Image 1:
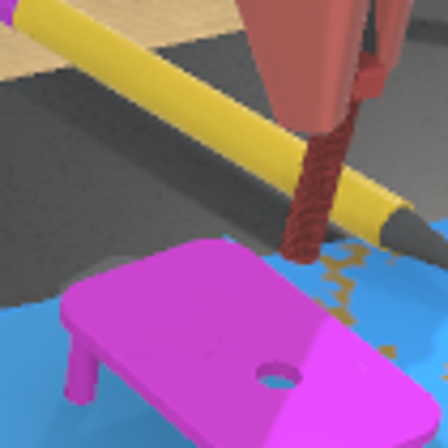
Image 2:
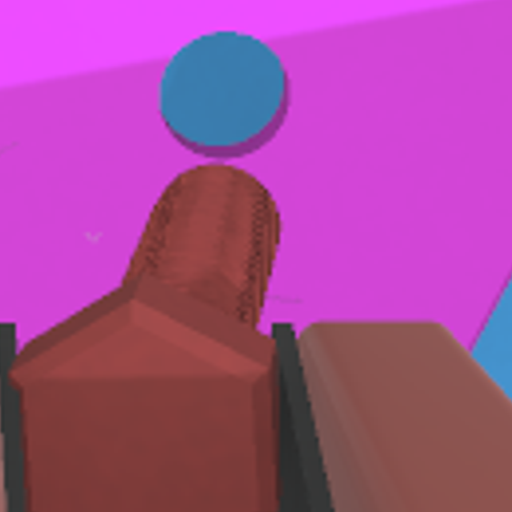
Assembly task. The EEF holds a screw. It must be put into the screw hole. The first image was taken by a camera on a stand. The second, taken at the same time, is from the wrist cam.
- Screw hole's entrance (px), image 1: [278, 375]
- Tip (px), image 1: [298, 256]
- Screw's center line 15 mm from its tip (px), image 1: [323, 160]
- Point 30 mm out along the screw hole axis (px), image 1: [311, 205]
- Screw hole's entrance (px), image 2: [224, 95]
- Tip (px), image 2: [216, 223]
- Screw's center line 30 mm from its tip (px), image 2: [141, 446]
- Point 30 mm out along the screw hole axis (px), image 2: [296, 259]
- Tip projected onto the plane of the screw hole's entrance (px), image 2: [180, 121]
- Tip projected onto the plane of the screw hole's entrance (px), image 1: [277, 364]

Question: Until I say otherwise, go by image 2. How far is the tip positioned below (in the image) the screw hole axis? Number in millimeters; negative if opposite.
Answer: 1

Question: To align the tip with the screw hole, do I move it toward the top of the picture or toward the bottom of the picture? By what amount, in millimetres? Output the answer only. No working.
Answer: Up, 1 mm

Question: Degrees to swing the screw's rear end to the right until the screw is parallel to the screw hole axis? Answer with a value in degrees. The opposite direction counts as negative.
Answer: 11
